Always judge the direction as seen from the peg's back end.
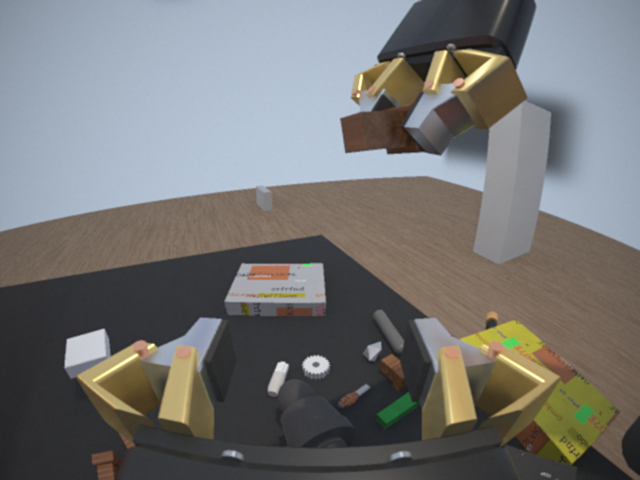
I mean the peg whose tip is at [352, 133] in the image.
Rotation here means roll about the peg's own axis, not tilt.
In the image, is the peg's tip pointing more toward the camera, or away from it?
toward
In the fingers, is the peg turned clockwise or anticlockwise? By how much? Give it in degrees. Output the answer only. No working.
9° clockwise
